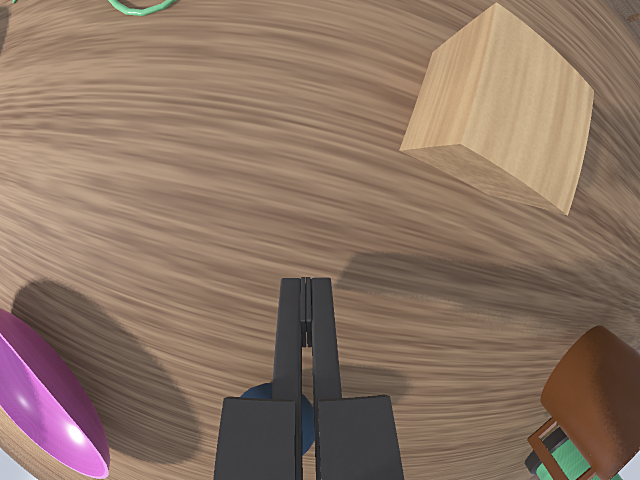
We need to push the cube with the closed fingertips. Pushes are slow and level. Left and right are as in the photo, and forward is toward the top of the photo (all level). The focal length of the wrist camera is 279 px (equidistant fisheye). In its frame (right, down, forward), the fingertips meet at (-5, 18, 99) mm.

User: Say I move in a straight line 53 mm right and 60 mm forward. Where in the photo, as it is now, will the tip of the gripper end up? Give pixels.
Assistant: (456, 125)

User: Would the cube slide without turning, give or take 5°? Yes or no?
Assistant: No

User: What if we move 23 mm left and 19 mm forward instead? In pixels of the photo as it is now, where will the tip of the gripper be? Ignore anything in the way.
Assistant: (239, 241)
